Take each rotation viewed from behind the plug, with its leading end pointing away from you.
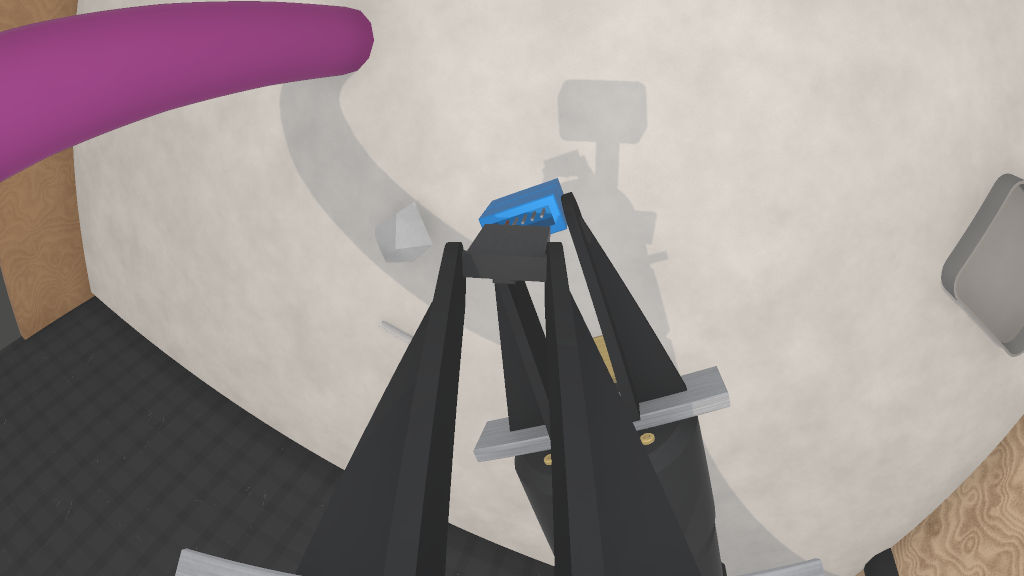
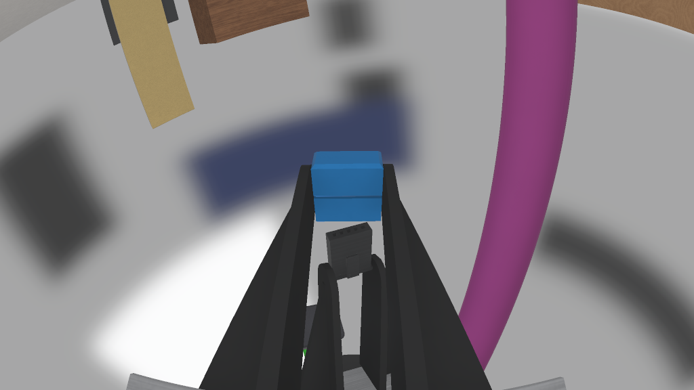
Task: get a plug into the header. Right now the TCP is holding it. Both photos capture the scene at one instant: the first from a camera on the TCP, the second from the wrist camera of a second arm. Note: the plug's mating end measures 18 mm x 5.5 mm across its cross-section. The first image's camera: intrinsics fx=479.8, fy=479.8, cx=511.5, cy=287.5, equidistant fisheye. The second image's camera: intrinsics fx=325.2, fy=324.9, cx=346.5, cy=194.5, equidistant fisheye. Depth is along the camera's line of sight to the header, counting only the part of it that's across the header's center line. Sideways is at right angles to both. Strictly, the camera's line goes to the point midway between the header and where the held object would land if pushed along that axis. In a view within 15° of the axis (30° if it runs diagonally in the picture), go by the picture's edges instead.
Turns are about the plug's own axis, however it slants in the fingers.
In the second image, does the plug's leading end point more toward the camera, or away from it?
toward
